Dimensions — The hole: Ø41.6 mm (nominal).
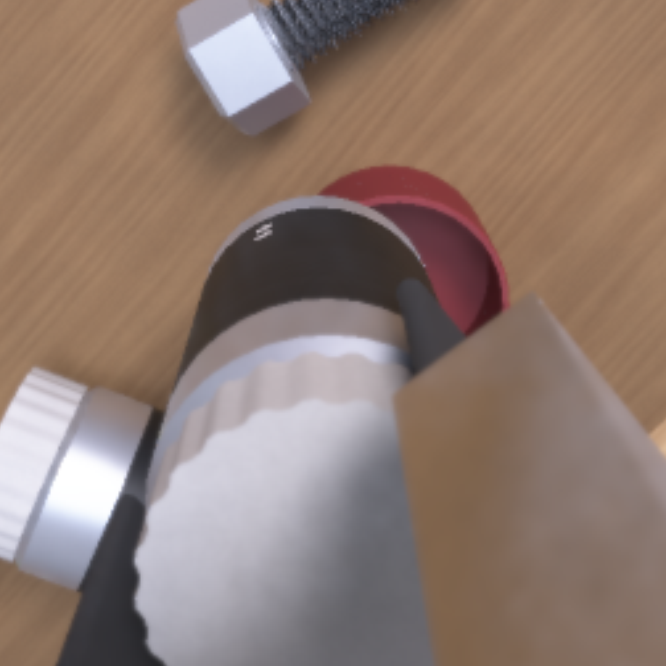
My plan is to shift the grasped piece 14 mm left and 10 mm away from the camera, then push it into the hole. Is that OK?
No. That move goes the wrong way. Move the grasped piece 14 mm right and 10 mm away from the camera. Then guide it straight in.
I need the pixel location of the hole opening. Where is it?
(396, 306)
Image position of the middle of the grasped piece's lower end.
(317, 304)
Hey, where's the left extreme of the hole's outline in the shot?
(290, 315)
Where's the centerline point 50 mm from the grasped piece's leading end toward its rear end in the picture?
(323, 431)
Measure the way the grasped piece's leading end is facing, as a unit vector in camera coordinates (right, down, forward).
[-0.04, -0.20, 0.98]
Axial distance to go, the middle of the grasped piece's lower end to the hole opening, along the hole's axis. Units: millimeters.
21 mm
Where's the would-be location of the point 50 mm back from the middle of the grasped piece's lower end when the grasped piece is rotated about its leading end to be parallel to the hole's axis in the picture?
(313, 441)
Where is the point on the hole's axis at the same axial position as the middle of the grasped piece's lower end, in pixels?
(404, 348)
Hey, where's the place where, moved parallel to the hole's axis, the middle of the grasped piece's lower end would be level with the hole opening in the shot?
(318, 265)
